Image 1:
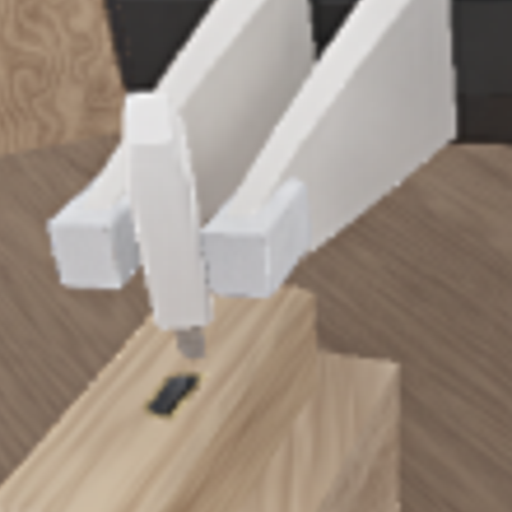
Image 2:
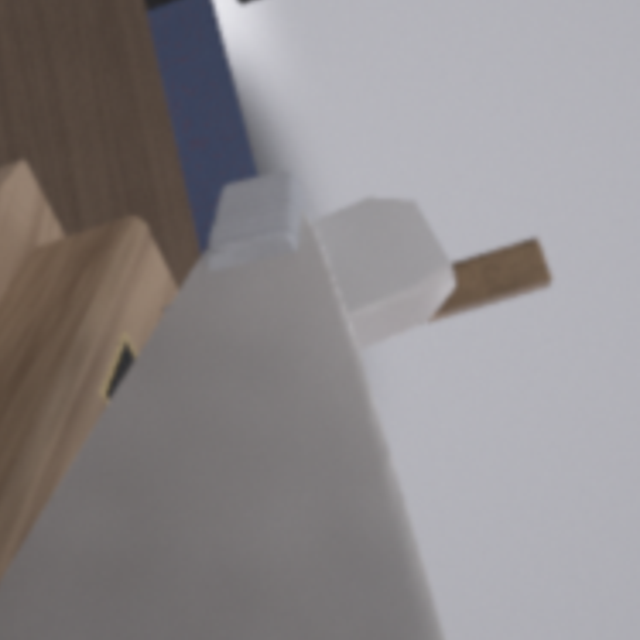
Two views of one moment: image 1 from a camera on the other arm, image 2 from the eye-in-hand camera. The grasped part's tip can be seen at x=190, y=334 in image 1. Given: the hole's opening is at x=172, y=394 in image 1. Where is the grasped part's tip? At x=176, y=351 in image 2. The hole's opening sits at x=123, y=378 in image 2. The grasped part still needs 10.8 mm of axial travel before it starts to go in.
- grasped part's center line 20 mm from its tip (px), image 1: x=171, y=236
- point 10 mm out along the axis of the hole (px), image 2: x=183, y=359
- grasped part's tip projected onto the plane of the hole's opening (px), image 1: x=196, y=389
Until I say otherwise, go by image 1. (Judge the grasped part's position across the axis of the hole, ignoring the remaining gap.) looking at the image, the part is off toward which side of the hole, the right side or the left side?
the right side
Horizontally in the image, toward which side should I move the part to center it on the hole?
The left.
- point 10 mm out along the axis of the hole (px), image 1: x=166, y=343
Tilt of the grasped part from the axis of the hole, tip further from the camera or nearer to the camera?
further
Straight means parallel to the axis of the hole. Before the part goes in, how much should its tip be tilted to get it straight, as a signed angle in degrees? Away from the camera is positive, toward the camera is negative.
-10°
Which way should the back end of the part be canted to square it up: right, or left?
It should be canted right.
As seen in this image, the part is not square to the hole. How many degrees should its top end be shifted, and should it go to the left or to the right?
4 degrees, to the right
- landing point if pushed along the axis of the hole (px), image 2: x=109, y=372
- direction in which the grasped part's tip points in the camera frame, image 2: [-0.92, 0.39, -0.02]
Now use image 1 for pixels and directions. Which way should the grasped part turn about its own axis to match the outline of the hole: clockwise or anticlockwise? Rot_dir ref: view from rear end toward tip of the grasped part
clockwise
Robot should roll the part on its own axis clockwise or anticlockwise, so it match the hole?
clockwise
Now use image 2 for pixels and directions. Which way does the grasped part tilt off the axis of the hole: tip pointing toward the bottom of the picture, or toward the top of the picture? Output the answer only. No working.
down
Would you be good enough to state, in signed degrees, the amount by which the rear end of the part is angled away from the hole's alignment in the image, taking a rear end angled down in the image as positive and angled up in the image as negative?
-6°
